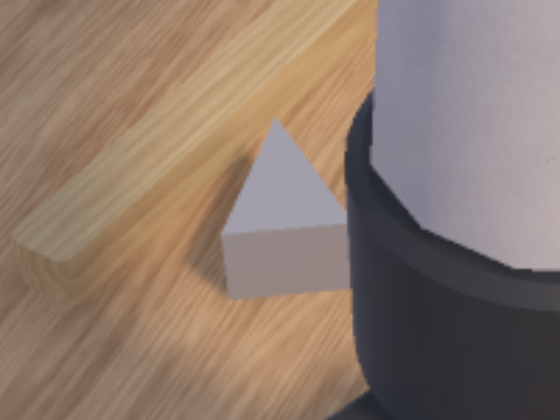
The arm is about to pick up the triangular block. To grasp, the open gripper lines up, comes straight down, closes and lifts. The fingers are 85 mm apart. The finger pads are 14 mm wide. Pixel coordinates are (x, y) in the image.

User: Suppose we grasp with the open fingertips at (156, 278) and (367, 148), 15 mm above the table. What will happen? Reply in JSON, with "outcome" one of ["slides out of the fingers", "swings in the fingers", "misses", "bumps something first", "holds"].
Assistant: {"outcome": "holds"}
